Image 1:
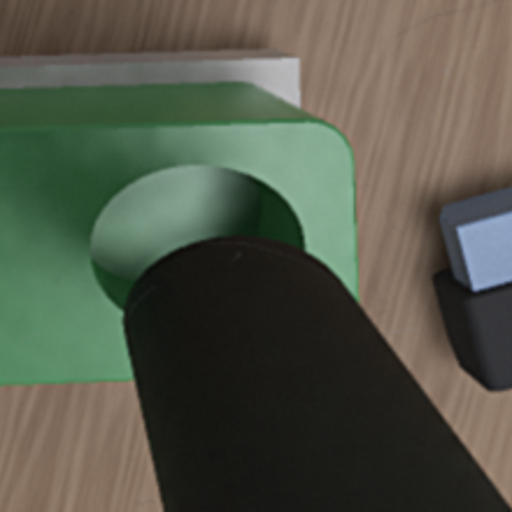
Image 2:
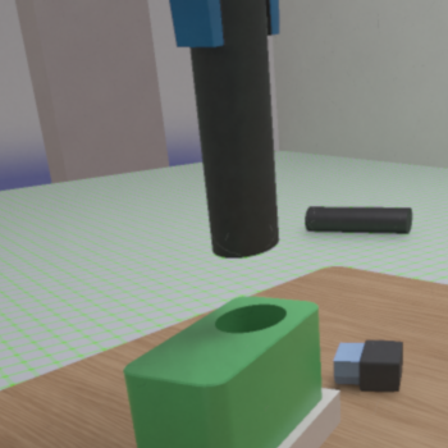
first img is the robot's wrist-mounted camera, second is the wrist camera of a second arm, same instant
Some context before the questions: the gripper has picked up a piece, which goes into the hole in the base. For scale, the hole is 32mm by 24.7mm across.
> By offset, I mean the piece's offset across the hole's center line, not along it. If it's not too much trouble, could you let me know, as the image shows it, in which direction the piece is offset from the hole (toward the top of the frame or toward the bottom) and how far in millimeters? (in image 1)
Toward the bottom of the frame, 1.3 mm
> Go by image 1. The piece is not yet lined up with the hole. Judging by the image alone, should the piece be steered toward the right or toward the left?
Toward the right
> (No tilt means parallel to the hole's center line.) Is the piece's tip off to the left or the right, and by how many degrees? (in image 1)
The right, 4°
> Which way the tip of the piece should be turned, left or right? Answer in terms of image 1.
It should be turned to the left.
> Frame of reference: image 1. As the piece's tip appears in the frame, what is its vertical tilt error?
Tip tilted up
